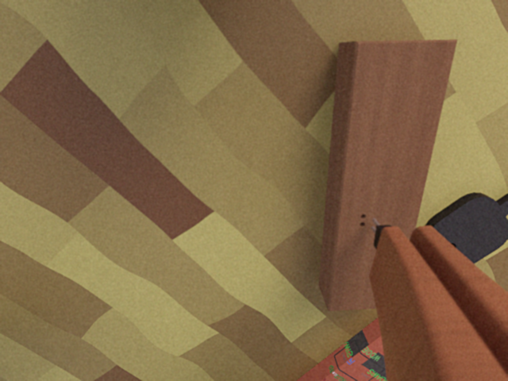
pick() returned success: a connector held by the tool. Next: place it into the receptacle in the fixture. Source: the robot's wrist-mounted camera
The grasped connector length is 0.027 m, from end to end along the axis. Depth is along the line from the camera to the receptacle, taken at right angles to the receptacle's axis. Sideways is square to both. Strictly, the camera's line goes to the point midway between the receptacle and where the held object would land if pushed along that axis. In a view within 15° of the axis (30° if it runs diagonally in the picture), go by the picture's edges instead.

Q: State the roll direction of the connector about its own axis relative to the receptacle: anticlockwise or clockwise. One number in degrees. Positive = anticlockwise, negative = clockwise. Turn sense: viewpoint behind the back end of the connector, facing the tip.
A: 0
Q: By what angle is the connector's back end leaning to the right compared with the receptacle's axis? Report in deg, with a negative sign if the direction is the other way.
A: -2
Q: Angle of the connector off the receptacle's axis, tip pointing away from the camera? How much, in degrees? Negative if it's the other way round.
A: 2
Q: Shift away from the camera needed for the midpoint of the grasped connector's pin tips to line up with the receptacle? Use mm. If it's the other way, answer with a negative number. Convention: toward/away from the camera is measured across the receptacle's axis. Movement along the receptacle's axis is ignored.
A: -1.6
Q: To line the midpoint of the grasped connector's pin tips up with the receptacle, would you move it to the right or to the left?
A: left
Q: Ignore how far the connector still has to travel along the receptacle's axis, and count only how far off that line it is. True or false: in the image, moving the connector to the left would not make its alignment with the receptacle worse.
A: True
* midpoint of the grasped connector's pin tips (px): (373, 223)
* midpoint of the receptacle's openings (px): (362, 220)
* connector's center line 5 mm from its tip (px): (380, 233)
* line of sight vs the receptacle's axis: 37 degrees
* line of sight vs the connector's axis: 36 degrees
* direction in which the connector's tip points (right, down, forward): [-0.01, -0.39, 0.92]
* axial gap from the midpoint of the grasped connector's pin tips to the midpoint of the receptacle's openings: 1.6 mm
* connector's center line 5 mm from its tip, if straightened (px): (380, 233)
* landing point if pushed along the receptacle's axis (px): (371, 221)
